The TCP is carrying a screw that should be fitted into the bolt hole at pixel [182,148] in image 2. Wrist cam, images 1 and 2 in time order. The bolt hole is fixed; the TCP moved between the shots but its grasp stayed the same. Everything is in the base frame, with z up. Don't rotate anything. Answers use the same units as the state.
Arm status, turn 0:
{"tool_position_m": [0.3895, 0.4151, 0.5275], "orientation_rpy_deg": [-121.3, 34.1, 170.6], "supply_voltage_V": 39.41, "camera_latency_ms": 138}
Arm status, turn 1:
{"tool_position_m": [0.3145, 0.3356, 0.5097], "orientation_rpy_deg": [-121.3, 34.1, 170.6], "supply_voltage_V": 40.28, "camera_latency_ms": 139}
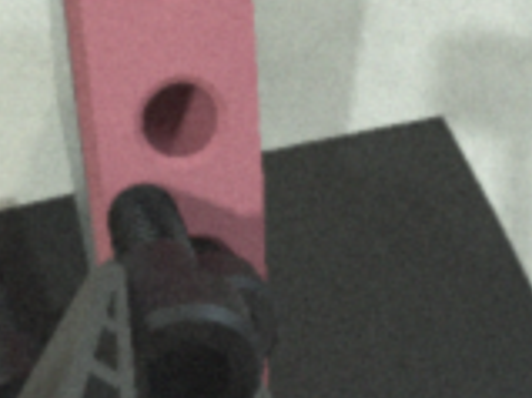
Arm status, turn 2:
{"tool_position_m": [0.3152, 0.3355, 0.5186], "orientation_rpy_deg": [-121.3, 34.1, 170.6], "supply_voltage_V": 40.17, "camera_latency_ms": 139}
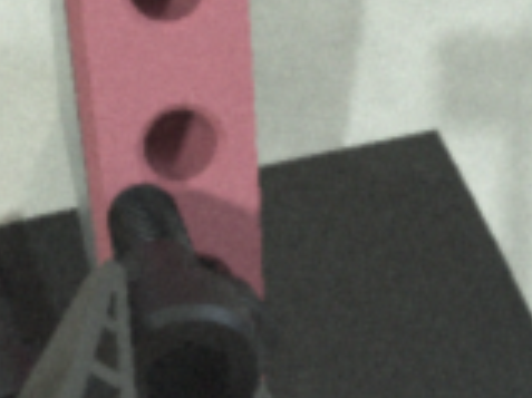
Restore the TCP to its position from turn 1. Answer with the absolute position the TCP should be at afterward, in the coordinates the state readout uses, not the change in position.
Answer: [0.3145, 0.3356, 0.5097]
